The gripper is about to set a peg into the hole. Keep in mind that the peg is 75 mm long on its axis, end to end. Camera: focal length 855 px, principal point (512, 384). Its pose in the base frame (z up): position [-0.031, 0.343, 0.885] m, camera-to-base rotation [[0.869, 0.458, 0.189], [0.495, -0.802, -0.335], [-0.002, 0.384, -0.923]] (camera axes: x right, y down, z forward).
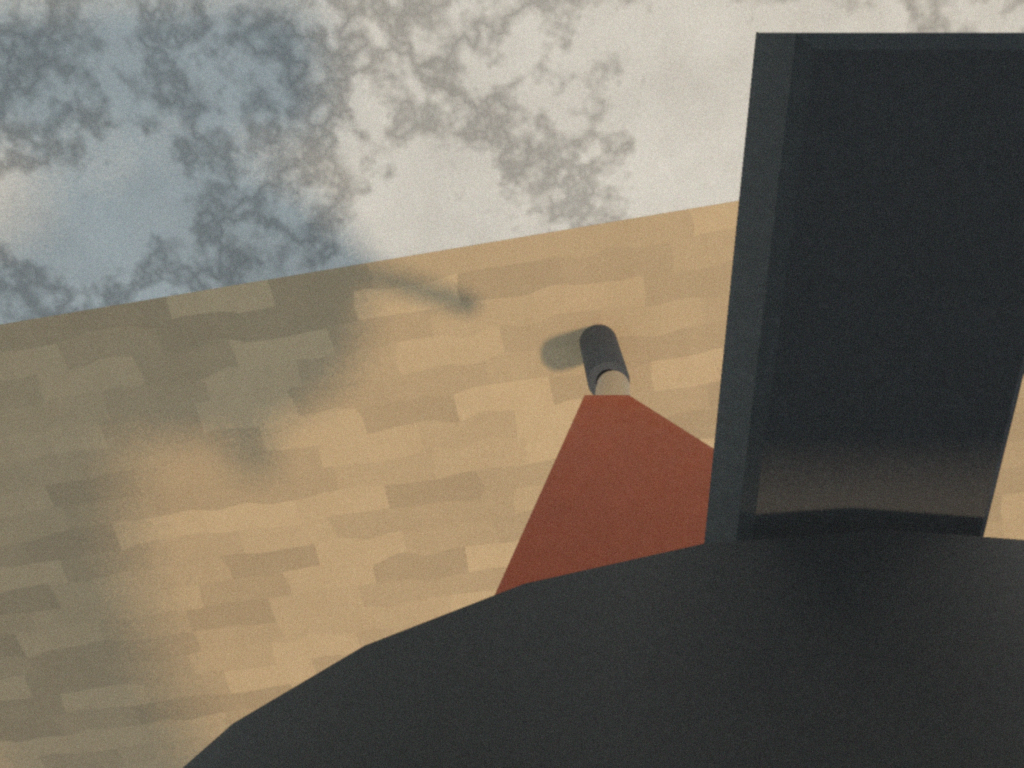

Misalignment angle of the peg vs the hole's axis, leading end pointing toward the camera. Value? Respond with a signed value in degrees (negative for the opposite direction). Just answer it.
-17
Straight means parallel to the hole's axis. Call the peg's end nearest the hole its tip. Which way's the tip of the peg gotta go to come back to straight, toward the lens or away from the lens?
Toward
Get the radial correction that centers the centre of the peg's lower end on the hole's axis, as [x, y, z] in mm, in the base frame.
[17.3, -17.7, 0.0]
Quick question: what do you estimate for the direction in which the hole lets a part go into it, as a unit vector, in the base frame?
[0.00, 0.00, -1.00]
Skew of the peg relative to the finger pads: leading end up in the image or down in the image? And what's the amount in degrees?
Down, 15°
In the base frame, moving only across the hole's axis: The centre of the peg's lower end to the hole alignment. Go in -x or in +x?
+x
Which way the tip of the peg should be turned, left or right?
It should be turned to the left.
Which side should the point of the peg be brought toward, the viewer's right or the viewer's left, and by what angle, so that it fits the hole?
The viewer's left, 2°
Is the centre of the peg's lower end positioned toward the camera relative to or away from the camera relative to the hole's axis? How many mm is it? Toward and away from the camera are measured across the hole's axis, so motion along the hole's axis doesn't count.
Toward, 24.7 mm
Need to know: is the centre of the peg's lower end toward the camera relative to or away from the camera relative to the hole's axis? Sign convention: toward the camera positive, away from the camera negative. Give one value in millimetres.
24.7
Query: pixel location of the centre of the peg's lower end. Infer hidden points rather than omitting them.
(613, 386)
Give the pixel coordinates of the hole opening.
(608, 381)
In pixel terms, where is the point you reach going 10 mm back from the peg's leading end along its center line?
(612, 392)
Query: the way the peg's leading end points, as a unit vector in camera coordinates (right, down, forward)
[0.12, -0.12, 0.98]
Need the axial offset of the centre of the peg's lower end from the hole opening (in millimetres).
61.4 mm
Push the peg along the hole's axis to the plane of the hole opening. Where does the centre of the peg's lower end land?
(591, 307)
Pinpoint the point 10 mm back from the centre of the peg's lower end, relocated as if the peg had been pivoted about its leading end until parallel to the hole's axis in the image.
(617, 404)
